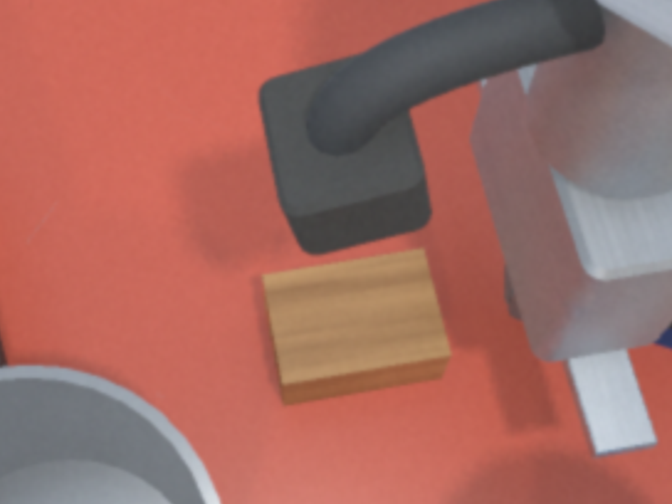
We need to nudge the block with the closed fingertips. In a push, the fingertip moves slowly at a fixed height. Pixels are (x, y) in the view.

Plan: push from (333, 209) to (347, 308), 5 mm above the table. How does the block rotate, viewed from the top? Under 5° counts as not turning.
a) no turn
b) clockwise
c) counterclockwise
a
